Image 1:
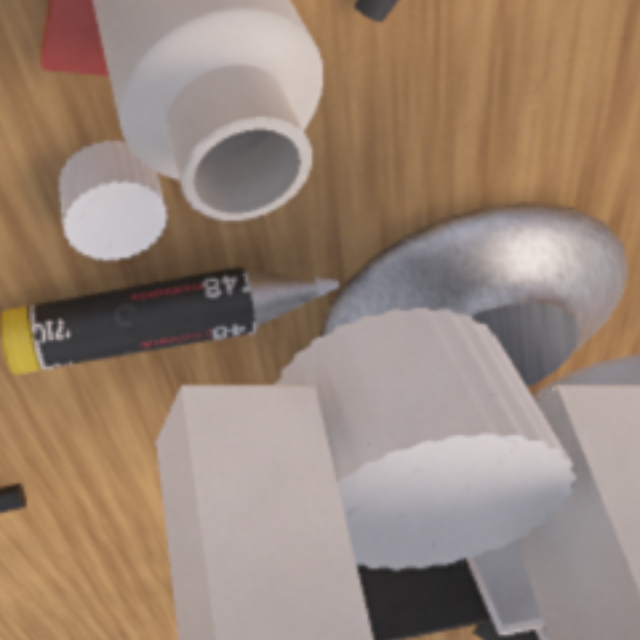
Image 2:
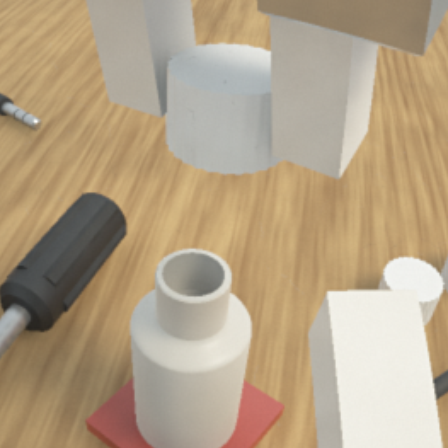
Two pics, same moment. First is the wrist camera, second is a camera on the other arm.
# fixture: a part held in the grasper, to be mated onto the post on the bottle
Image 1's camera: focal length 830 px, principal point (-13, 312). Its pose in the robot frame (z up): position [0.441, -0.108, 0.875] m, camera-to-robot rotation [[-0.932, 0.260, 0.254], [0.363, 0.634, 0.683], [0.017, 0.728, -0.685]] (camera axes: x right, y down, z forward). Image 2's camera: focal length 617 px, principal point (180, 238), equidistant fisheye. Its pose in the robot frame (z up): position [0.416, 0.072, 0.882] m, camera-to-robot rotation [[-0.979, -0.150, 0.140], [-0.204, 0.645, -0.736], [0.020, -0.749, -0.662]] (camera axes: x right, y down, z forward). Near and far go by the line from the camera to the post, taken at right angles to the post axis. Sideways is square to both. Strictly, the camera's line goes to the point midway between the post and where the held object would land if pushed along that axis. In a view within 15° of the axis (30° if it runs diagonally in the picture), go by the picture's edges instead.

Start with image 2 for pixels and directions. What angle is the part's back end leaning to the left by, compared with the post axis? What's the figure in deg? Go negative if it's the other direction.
0
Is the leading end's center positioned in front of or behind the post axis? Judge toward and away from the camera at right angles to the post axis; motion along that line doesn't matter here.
In front
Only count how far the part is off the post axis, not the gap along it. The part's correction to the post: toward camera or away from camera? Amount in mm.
Away from camera, 2.3 mm.
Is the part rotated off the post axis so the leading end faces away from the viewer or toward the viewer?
Toward
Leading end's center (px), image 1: (382, 384)
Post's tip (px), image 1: (246, 173)
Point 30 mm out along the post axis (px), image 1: (307, 333)
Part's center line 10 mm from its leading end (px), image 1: (417, 462)
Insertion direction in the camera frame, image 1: [-0.02, -0.73, 0.69]
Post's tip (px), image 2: (193, 273)
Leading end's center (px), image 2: (227, 141)
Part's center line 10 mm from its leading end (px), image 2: (231, 93)
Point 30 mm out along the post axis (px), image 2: (198, 166)
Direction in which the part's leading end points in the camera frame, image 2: [-0.03, 0.78, 0.63]
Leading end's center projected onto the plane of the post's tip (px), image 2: (216, 282)
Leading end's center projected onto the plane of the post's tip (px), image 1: (288, 169)
